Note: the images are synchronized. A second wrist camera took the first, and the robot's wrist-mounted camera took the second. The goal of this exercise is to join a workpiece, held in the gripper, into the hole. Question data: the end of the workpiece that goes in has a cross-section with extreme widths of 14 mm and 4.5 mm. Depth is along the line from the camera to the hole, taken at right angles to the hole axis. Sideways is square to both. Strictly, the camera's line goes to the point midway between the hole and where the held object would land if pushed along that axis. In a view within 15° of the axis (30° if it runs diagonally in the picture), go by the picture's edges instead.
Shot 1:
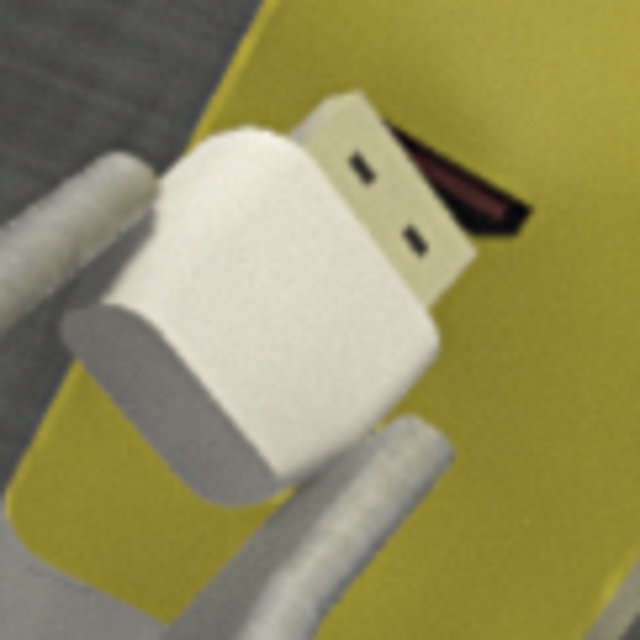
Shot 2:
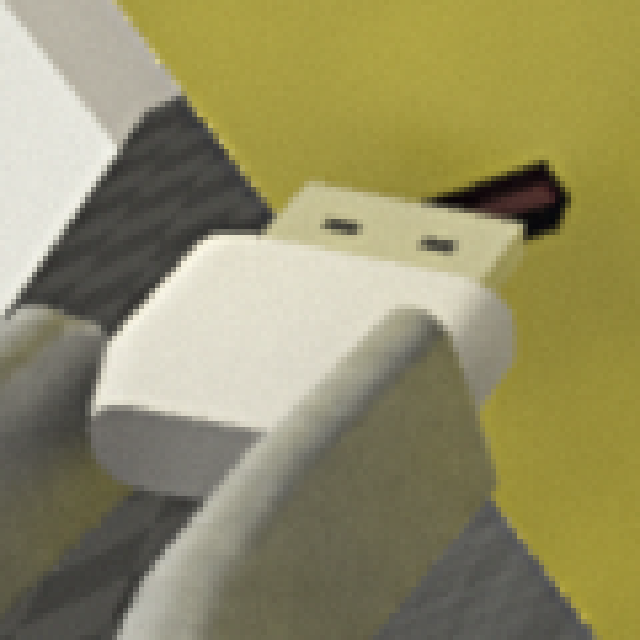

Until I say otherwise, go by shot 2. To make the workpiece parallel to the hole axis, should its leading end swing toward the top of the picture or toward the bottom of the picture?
Down

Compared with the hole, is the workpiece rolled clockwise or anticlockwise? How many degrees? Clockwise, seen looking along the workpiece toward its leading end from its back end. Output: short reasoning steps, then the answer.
Across its leading end, its midline runs from [313, 206] to [525, 248]
Matched to the hole, that would run from [336, 256] to [504, 198]
So it's rolled about 35° clockwise
=> Clockwise, 35 deg

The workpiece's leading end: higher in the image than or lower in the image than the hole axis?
Higher

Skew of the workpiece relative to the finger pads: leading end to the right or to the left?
Left
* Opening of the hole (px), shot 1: [424, 176]
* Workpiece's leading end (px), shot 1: [394, 178]
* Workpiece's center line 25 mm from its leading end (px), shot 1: [182, 396]
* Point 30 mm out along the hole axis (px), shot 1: [187, 408]
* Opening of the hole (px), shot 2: [479, 219]
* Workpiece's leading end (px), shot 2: [420, 227]
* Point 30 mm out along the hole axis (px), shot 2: [243, 455]
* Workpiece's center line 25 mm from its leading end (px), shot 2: [240, 452]
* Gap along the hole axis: 4.4 mm
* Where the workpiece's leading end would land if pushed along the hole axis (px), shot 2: [450, 197]
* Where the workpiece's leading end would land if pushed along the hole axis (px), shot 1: [425, 149]

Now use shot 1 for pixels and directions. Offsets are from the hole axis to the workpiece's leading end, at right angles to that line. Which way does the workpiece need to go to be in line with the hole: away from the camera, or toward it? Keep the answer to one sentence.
It needs to go away from the camera.
